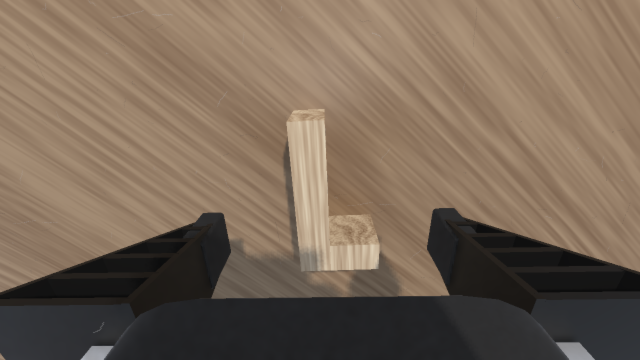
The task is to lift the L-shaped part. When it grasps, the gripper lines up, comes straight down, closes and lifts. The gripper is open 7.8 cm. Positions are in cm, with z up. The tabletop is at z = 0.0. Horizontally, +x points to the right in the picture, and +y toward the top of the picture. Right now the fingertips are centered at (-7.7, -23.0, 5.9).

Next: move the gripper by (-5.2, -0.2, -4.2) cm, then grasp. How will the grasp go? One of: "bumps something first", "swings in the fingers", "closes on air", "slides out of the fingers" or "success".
bumps something first

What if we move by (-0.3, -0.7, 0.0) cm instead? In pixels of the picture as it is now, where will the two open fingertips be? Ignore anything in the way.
(222, 248) and (418, 245)
